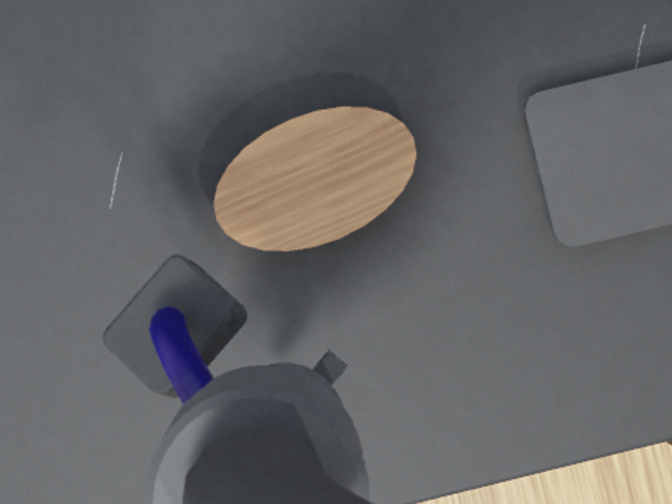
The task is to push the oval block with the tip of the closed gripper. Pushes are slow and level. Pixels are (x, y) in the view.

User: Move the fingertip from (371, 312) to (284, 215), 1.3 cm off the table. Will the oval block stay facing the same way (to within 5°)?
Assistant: No.
